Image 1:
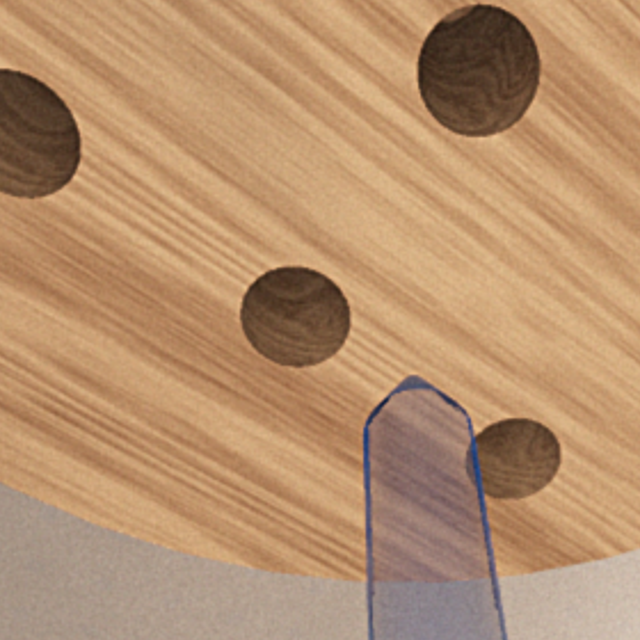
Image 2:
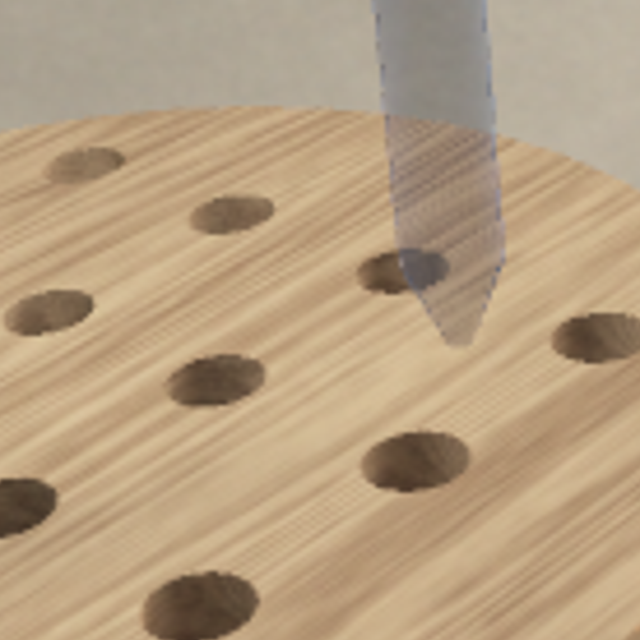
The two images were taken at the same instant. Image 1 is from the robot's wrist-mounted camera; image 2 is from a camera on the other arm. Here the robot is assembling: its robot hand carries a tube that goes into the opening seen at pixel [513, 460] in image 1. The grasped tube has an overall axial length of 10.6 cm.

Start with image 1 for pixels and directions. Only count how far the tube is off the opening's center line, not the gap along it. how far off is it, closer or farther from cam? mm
closer, 18 mm
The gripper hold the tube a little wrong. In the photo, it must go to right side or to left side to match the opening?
Right side
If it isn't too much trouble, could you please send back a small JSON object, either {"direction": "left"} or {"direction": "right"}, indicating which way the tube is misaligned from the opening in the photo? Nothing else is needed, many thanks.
{"direction": "left"}
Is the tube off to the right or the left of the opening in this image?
The left
